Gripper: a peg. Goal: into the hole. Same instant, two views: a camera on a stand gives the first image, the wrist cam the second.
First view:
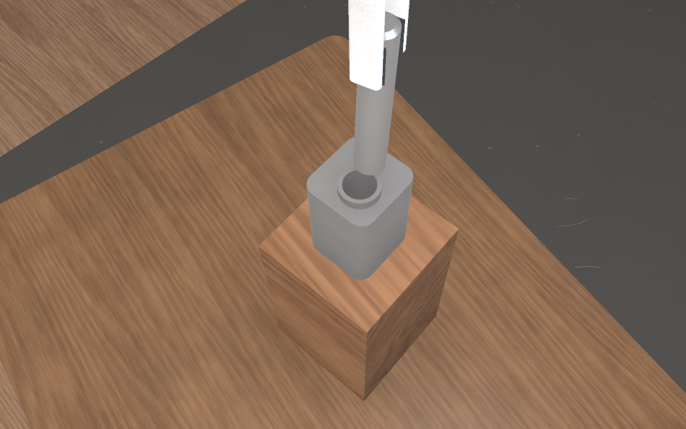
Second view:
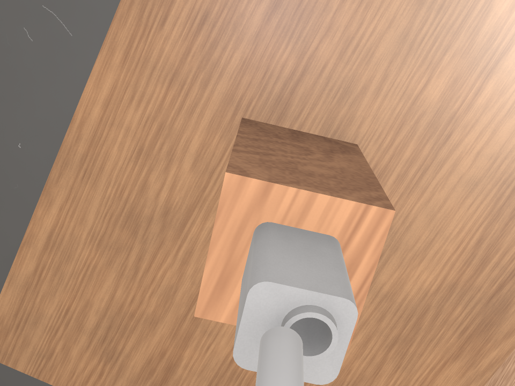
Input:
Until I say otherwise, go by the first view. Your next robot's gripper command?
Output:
Move the peg 0.0044 m left and 0.0095 m closer to the camera. Then slide it straight in.
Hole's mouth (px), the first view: (359, 184)
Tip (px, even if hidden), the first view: (369, 164)
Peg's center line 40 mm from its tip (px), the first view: (373, 109)
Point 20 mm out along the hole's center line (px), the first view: (360, 160)
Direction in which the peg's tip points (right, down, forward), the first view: [-0.02, 0.53, 0.85]
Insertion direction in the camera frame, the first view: [0.01, 0.51, 0.86]
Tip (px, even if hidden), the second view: (281, 342)
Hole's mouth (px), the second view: (309, 337)
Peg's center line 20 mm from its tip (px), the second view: (280, 376)
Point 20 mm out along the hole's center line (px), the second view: (313, 371)
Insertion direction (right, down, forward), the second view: [0.03, -0.33, 0.94]
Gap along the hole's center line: 0.0032 m
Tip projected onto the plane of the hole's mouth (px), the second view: (281, 337)
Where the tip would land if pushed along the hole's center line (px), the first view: (369, 168)
